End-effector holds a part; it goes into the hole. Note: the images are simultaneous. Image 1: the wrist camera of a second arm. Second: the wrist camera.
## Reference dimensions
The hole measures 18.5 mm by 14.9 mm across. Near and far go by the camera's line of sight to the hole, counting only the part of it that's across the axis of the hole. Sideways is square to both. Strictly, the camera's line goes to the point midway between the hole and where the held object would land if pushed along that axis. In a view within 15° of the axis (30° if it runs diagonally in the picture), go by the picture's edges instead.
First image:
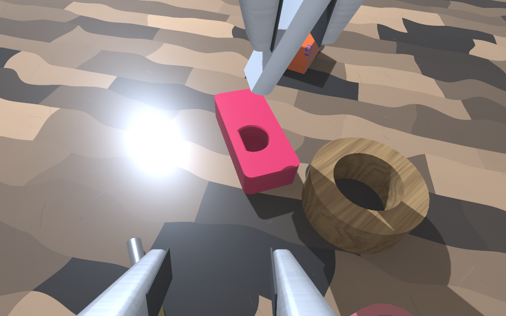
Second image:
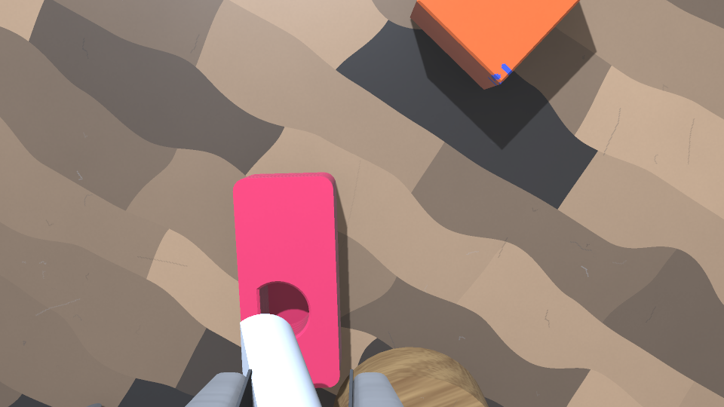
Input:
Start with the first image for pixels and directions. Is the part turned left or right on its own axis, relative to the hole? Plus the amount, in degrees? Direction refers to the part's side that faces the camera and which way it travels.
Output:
2 degrees left
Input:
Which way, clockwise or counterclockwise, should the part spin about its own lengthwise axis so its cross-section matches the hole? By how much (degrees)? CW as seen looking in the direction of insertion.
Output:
2 degrees counterclockwise
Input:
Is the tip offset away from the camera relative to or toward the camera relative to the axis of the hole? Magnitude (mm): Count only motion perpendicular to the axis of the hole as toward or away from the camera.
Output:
4.2 mm away
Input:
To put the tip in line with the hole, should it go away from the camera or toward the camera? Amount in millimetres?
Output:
4.2 mm toward
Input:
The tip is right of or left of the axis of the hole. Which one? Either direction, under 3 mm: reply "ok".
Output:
ok
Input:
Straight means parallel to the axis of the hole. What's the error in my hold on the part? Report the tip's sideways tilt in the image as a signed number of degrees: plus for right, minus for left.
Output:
-21°
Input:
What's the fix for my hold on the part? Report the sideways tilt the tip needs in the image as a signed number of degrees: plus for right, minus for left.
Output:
21°
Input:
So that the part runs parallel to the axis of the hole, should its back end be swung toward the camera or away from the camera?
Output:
away
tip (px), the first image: (256, 81)
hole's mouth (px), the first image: (252, 137)
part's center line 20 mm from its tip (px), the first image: (277, 45)
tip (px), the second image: (261, 344)
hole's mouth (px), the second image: (278, 312)
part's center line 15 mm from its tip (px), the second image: (270, 382)
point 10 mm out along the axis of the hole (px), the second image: (272, 324)
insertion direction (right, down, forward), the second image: [0.00, -0.14, 0.99]
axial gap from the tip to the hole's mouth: 32.9 mm
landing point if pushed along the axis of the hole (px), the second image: (282, 300)
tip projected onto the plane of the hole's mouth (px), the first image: (252, 132)
